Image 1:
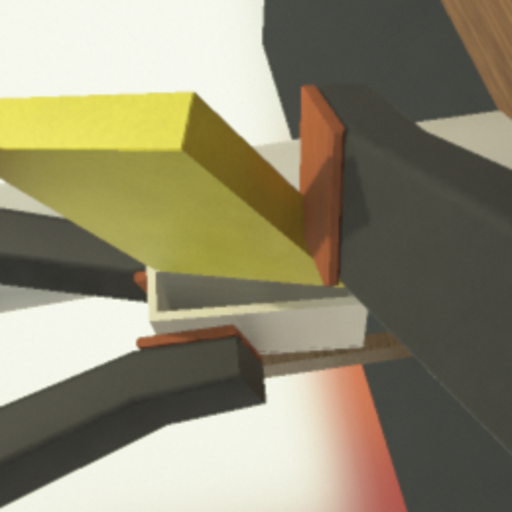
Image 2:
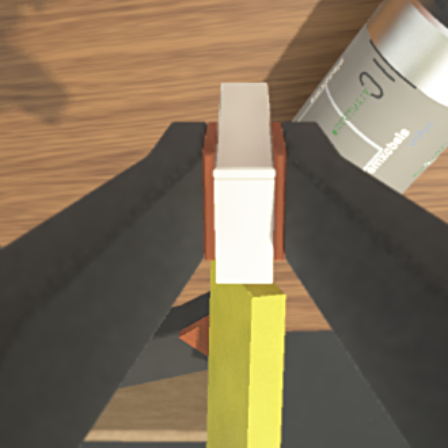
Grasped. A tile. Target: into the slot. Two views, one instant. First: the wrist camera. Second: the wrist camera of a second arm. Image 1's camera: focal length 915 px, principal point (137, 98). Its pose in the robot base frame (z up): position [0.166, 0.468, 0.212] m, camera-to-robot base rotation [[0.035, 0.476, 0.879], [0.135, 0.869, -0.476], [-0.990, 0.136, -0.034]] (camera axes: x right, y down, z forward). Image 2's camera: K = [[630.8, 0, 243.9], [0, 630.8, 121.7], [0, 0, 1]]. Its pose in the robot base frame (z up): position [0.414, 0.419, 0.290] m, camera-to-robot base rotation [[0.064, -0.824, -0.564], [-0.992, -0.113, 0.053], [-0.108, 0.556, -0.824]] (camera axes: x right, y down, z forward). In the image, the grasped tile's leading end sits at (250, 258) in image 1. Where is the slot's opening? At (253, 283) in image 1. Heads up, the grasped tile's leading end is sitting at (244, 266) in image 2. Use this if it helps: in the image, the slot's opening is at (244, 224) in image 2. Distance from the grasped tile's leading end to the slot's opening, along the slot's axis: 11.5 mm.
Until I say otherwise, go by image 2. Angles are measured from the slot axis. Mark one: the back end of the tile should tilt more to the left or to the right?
right

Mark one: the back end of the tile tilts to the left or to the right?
left

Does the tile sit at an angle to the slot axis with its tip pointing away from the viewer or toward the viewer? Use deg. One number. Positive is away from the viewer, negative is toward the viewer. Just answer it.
20.2

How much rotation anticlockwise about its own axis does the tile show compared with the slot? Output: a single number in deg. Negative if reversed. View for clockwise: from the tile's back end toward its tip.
-16.4

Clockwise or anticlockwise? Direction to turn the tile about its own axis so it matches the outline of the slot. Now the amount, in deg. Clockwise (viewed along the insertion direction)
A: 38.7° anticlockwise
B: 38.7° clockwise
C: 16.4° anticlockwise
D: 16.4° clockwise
C

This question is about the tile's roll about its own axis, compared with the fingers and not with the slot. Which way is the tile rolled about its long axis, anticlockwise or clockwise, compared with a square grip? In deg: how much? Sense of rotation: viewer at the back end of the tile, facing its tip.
Clockwise, 15.7°
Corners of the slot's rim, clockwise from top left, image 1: (155, 271), (351, 254), (358, 295), (156, 312)
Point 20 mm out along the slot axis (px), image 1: (245, 237)
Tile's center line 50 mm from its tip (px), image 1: (82, 136)
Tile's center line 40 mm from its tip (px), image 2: (239, 435)
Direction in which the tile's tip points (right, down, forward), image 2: [0.03, -0.99, -0.12]
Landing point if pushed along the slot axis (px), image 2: (244, 224)
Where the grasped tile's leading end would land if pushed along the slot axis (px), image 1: (254, 283)
